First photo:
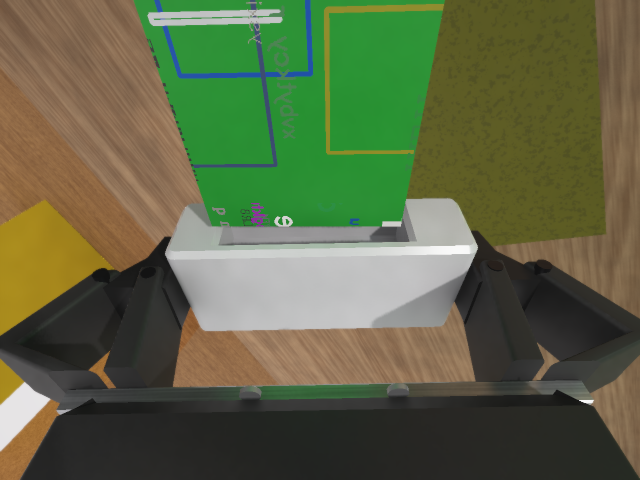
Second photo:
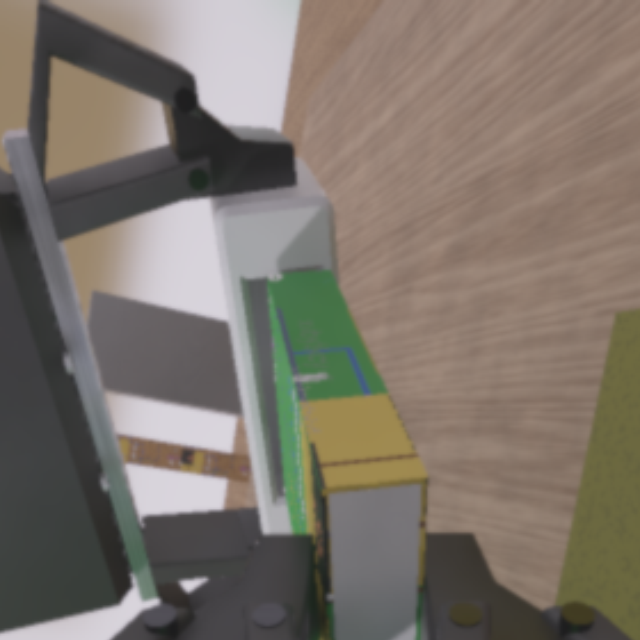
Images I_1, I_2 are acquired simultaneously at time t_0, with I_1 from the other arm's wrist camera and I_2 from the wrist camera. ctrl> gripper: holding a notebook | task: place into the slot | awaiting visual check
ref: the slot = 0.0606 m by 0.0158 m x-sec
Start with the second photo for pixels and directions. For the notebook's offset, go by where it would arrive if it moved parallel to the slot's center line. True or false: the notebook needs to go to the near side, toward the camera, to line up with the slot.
False
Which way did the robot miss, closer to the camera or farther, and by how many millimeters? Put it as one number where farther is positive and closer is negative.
-1.8 mm
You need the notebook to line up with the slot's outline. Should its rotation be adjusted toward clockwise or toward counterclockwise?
It should be adjusted toward counterclockwise.
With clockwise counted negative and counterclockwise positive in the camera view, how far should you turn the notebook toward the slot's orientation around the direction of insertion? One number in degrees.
+2°
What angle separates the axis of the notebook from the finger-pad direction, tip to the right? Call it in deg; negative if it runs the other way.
-10
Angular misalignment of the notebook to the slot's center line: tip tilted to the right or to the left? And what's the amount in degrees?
1° right
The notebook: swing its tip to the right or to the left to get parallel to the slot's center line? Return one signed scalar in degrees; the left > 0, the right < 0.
1
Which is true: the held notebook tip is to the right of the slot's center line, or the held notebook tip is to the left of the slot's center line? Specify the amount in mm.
2.8 mm right
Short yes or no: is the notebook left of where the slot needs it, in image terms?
No
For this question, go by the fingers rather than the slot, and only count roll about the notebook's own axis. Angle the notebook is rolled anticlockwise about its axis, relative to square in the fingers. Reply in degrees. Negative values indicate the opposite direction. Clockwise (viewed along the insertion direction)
0
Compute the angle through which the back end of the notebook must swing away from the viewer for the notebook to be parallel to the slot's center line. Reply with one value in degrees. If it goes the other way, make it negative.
1
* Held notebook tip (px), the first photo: (306, 211)
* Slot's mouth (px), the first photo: (313, 222)
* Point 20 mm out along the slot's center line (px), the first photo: (311, 171)
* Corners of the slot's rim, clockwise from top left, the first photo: (226, 209), (401, 205), (410, 237), (217, 241)
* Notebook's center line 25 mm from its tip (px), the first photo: (301, 142)
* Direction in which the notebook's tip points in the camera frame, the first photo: [0.03, 0.70, 0.72]
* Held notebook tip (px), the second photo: (306, 392)
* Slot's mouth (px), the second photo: (295, 397)
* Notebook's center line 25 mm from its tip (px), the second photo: (319, 440)
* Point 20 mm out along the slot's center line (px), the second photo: (306, 435)
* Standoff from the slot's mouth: 2.9 mm
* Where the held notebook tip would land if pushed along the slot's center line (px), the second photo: (304, 387)
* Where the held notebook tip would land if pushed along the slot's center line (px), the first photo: (307, 218)
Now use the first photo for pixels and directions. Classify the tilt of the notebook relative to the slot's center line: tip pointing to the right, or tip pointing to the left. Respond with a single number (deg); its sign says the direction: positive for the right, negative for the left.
1
